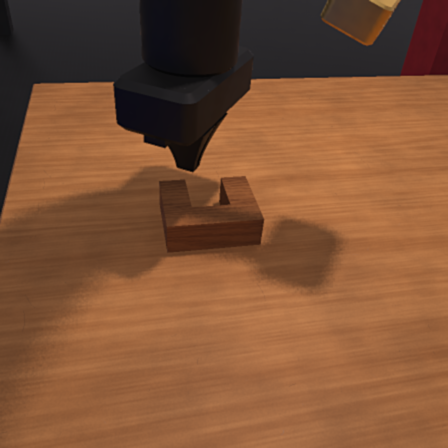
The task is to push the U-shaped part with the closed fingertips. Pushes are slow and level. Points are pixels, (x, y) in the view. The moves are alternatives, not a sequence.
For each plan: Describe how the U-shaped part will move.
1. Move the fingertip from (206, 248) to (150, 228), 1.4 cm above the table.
It slides, and turns clockwise by about 20° (seen from above).
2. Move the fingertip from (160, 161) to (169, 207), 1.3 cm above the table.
It slides, and turns counterclockwise by about 30° (seen from above).
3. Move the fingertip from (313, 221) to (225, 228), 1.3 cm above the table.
It slides, and turns clockwise by about 30° (seen from above).
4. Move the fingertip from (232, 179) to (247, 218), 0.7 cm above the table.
It slides, and turns clockwise by about 40° (seen from above).
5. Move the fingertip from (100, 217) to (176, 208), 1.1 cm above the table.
It slides, and turns clockwise by about 15° (seen from above).
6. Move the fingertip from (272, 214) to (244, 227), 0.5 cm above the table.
It slides, and turns clockwise by about 15° (seen from above).
